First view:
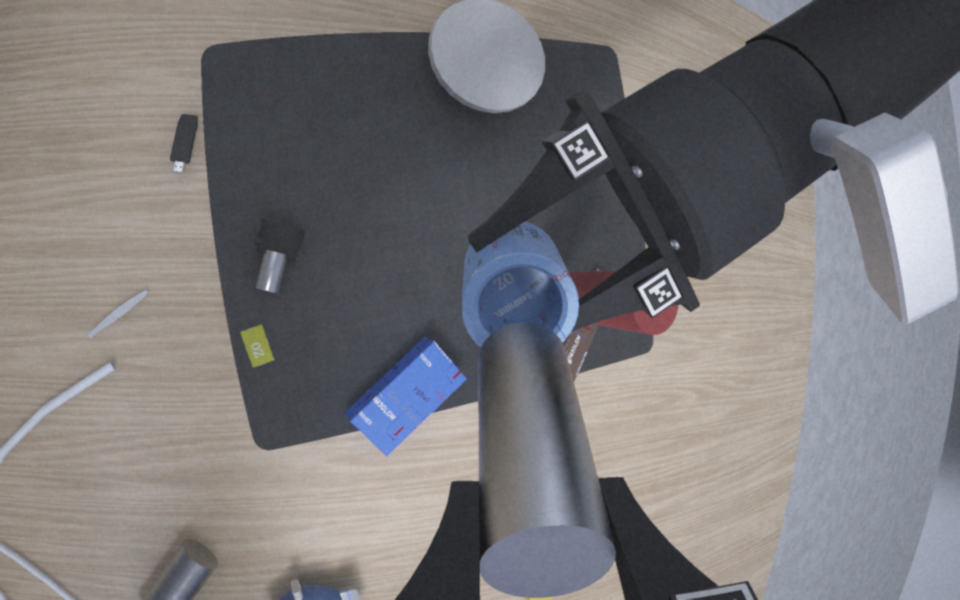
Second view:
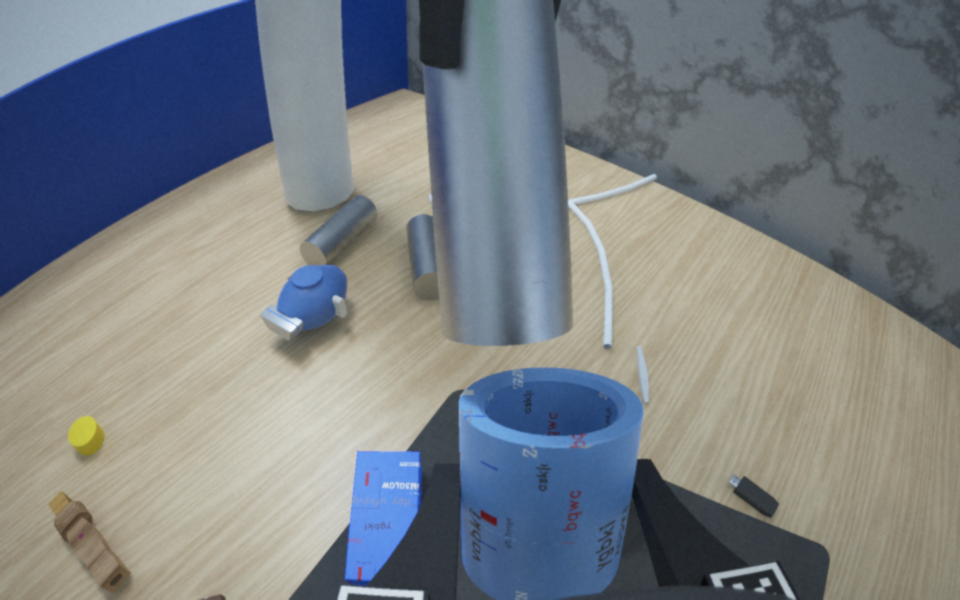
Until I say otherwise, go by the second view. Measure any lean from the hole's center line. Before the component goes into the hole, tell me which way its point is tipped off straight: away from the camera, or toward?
Toward
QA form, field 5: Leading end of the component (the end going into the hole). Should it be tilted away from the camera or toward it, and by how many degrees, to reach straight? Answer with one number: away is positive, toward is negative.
2.2°
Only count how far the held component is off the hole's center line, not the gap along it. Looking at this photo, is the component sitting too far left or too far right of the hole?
It's sitting too far left.
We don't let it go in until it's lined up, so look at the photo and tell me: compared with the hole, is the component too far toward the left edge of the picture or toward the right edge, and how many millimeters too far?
Toward the left edge, 10.9 mm
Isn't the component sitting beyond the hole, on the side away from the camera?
Yes
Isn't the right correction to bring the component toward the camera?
Yes
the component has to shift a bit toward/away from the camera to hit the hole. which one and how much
toward, 6.1 mm
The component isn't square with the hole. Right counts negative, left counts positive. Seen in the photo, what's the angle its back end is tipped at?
4.0°
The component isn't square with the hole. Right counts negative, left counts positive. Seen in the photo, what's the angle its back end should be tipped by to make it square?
-4.0°
